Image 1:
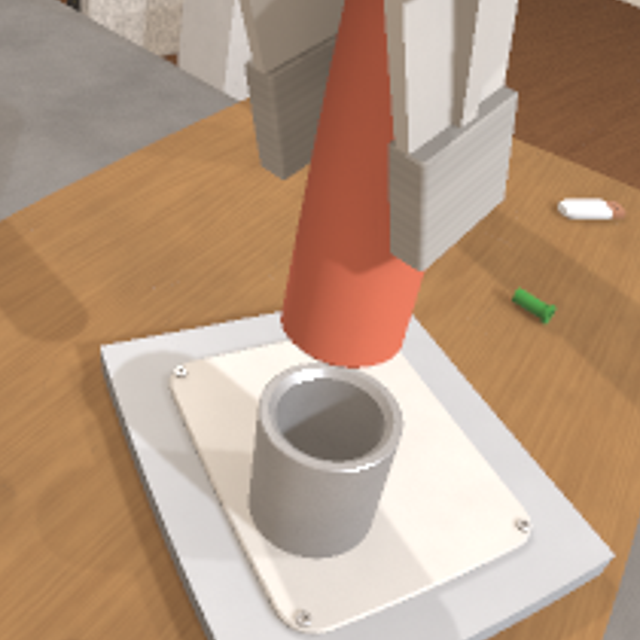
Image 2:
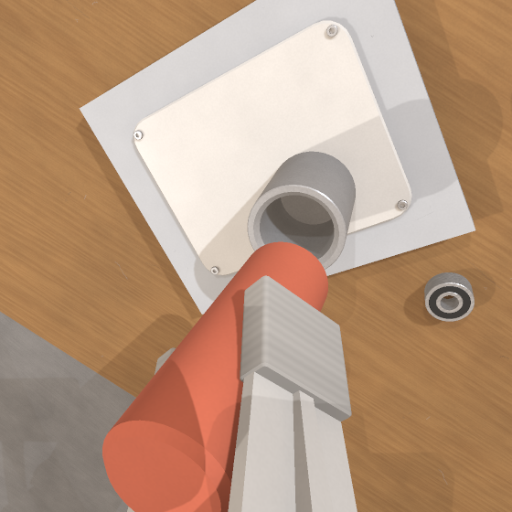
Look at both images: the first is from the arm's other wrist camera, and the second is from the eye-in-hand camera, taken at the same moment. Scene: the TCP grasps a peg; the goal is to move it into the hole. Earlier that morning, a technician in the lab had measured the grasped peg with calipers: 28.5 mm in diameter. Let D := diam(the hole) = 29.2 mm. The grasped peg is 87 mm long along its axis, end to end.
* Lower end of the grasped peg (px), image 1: (340, 333)
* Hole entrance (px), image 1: (331, 412)
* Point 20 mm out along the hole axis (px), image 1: (343, 359)
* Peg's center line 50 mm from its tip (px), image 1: (390, 133)
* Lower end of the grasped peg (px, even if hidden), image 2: (287, 279)
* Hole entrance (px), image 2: (295, 232)
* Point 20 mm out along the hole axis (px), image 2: (284, 256)
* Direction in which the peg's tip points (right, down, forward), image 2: [0.35, -0.43, 0.83]
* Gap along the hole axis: 31 mm
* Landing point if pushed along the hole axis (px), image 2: (302, 239)
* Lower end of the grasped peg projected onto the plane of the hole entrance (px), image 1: (322, 420)
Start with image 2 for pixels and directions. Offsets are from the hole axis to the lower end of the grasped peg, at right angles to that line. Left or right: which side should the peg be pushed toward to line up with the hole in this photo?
left
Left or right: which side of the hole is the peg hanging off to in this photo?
right
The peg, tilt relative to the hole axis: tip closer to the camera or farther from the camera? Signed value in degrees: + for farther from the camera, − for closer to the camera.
1
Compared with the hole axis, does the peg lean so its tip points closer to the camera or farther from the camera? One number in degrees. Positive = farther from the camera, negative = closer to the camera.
1
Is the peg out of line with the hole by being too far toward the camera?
No
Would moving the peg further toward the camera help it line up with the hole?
Yes
